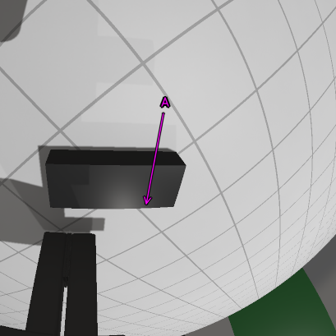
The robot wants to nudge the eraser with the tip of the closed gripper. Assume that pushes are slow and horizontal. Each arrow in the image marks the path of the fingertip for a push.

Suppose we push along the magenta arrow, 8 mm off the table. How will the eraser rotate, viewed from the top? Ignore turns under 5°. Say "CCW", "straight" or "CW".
CW
